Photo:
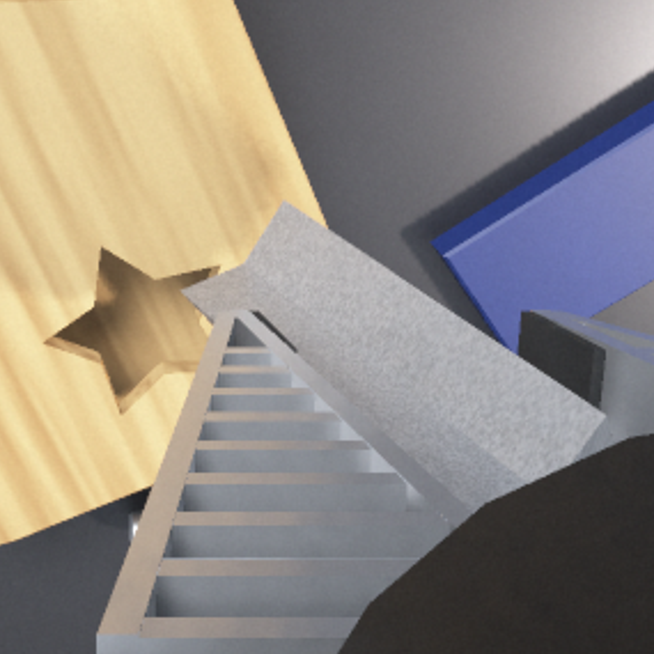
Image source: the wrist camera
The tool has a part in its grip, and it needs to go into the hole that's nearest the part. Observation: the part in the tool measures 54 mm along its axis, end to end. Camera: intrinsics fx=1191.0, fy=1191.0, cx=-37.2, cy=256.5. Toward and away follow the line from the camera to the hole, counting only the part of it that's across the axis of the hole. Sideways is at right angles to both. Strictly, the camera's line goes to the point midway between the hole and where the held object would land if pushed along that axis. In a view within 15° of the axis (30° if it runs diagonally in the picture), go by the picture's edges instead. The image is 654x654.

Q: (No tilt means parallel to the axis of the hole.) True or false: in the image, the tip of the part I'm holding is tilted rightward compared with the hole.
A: False

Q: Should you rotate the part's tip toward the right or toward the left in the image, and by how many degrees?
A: Toward the right, 20°

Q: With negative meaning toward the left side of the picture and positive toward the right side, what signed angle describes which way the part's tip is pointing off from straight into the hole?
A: -20°

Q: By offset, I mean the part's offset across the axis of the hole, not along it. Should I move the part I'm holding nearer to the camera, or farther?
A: I should move it farther.

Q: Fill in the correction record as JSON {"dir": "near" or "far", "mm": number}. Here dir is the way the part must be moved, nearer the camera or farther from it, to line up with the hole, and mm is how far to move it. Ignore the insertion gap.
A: {"dir": "far", "mm": 7}

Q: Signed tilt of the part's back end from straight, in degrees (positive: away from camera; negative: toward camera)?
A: +15°

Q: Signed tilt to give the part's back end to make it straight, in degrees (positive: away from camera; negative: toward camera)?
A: -15°

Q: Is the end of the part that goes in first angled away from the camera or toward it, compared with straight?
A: toward

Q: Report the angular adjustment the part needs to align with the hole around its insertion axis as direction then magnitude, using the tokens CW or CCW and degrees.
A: CCW 27

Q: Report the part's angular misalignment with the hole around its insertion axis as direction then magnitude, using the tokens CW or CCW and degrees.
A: CW 27

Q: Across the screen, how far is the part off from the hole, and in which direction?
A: 19 mm to the right

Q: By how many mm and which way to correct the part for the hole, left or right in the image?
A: 19 mm left

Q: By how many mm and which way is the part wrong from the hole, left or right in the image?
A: 19 mm right
